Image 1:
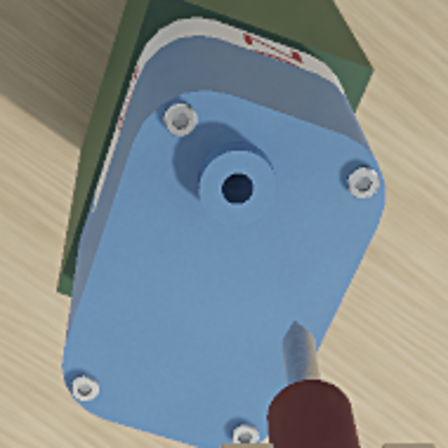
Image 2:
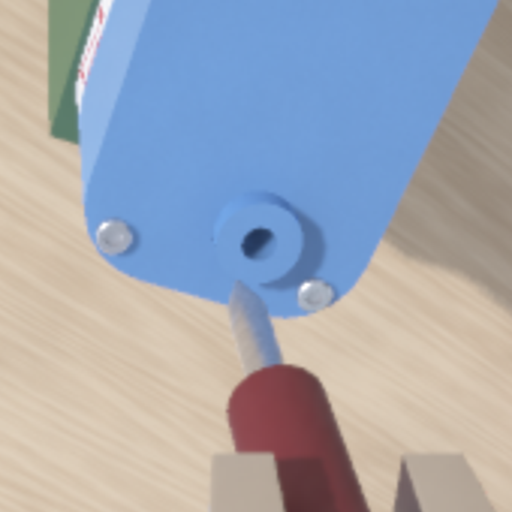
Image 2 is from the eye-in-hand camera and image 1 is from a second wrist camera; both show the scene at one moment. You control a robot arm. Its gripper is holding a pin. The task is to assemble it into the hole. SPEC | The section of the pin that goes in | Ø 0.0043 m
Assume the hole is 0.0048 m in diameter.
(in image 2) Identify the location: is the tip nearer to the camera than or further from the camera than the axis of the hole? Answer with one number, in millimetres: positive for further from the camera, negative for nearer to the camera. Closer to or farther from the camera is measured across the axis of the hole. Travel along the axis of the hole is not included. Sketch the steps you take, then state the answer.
Image 2: tip at (237, 282), hole at (259, 244)
Image 1: tip at (295, 322), hole at (237, 188)
Let g be the gap along the axis, d the offset away from image 2's camera, and s the offset to the right in image 2
s ≈ -3.7 mm
In image 2 it looks 3.2 mm out along the axis: 0.45 g + 0.89 d + 0.02 s = 3.2
In image 1 it looks 18.6 mm out along the axis: 0.34 g - 0.94 d + 0.09 s = 18.6
Solving: g = 27.5 mm, d = -10.2 mm
Final answer: -10.2
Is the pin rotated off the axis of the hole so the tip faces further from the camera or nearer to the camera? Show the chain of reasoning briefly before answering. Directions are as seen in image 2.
Tip at (237, 282)
30 mm back along its center line: (284, 432)
If it were straight, that would be at (274, 427)
The difference has a component of 7.8 px further from the camera
At about 8.68 px/mm, that's 7.8 / 8.68 = 0.9 mm
Its rear end leans asin(0.9 / 30) = 2° that way, so its tip points nearer to the camera
Final answer: Nearer
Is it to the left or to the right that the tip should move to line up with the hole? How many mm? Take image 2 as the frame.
Right, 3.7 mm
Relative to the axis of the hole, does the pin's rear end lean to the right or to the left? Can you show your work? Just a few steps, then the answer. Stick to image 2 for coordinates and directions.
Tip at (237, 282)
30 mm back along its center line: (284, 432)
If it were straight, that would be at (274, 427)
The difference has a component of 8.7 px to the right
At about 10.63 px/mm, that's 8.7 / 10.63 = 0.8 mm
Its rear end leans asin(0.8 / 30) = 2° that way, so its tip points to the left
Final answer: Right
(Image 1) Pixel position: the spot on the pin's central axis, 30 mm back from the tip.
(312, 435)
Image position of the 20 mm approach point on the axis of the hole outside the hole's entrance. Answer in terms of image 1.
(245, 240)
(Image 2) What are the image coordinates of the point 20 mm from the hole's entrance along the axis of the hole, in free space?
(280, 316)
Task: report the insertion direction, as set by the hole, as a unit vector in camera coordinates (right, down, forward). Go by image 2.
[-0.03, -0.61, 0.79]
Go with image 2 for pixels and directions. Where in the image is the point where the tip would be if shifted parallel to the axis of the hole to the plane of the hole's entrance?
(212, 184)
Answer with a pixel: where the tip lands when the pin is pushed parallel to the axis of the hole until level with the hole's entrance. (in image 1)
(277, 243)
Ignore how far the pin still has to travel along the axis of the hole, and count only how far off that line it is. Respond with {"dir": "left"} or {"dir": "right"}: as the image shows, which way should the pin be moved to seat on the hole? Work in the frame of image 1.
{"dir": "left"}
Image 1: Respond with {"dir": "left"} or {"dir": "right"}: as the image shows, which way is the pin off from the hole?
{"dir": "right"}
